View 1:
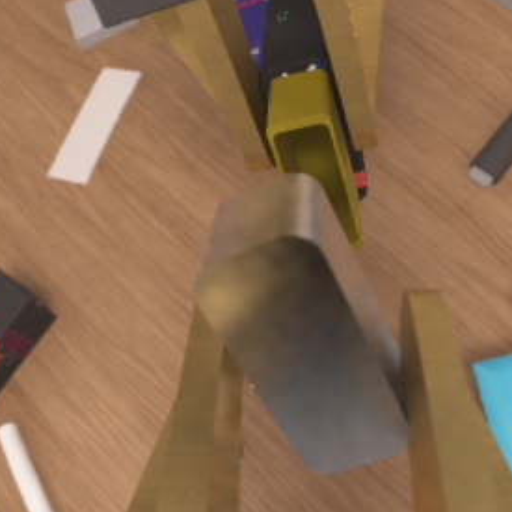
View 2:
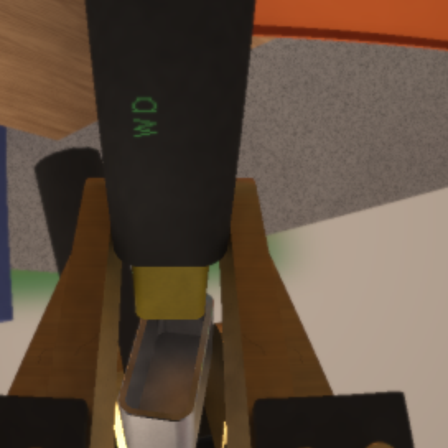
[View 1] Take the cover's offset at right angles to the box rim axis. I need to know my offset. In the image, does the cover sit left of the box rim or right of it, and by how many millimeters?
Left of it, 1.5 mm

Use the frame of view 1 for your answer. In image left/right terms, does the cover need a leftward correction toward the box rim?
No

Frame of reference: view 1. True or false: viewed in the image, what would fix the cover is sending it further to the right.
True

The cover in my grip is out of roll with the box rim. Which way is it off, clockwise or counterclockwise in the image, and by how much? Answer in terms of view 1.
Counterclockwise, by 10°.

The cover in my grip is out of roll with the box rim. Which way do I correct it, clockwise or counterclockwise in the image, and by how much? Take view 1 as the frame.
Clockwise, by 10°.

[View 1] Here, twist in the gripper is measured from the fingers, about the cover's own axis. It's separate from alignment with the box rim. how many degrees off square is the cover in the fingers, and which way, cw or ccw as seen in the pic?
22° ccw

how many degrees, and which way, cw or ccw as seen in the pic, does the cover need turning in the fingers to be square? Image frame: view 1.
22° cw

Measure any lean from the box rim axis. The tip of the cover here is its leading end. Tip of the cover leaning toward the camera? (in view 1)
No

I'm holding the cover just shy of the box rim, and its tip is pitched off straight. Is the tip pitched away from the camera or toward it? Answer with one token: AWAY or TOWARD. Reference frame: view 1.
AWAY

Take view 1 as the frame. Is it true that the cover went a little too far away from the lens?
No

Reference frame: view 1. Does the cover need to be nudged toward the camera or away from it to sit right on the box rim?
Away from it

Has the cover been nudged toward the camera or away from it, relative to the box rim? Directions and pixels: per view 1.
Toward it
